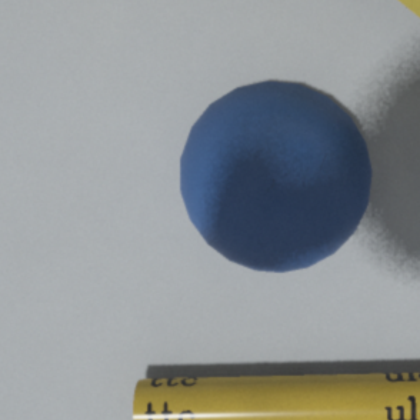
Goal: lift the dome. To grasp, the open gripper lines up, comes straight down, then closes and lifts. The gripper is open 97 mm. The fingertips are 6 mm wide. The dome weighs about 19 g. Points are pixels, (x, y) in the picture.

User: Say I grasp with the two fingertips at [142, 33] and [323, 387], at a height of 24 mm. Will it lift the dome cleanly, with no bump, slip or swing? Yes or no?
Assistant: No
